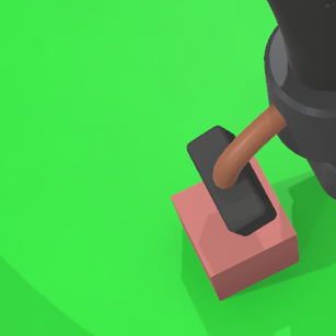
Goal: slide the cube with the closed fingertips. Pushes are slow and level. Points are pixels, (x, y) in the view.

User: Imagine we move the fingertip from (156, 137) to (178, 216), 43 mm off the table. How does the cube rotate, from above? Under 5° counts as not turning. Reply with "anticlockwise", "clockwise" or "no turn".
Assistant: anticlockwise

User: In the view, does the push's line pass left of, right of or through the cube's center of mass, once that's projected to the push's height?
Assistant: Left of it

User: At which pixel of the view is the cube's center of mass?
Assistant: (236, 230)

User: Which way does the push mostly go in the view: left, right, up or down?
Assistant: down
